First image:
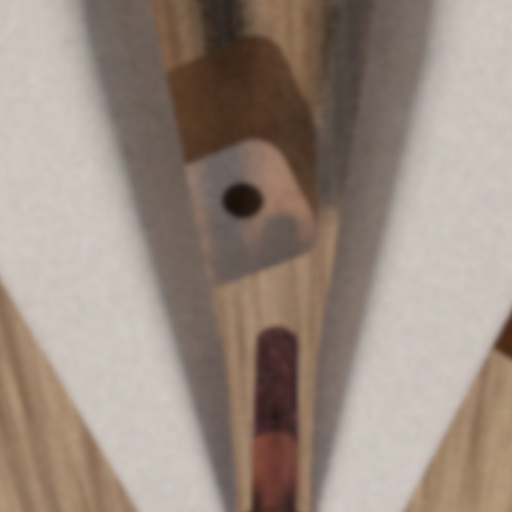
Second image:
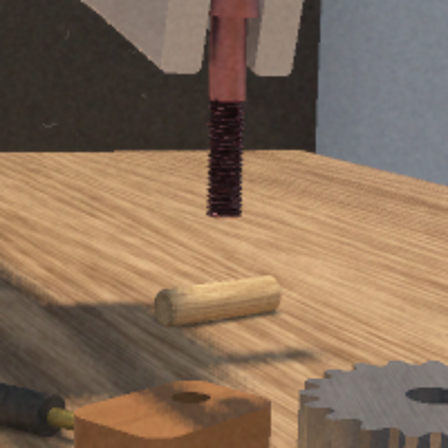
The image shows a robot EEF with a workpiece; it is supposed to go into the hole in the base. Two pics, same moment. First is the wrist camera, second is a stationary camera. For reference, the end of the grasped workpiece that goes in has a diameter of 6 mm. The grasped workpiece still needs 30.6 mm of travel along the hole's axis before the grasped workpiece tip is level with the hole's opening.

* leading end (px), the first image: x=277, y=341
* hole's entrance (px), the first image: x=242, y=200
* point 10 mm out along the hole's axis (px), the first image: x=241, y=243
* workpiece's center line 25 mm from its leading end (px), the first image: x=274, y=483
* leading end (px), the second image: x=224, y=215
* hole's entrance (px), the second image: x=190, y=397
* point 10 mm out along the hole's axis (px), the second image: x=192, y=339
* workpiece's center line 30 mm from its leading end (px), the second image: x=228, y=30
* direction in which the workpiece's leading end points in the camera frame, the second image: [-0.06, 0.97, 0.22]
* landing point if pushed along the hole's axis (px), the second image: x=219, y=394
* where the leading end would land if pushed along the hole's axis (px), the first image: x=276, y=201

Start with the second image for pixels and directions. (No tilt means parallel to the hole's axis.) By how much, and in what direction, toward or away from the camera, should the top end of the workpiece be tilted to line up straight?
2° away from the camera

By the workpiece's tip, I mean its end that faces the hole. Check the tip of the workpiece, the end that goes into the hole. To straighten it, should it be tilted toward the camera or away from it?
Toward the camera

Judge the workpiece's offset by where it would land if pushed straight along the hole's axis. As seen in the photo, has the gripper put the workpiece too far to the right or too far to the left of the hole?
It has put it too far to the right.

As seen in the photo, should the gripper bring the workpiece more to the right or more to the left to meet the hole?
It should bring it more to the left.

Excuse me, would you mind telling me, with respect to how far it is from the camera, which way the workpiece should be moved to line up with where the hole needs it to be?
Nearer the camera

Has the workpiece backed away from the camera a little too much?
Yes
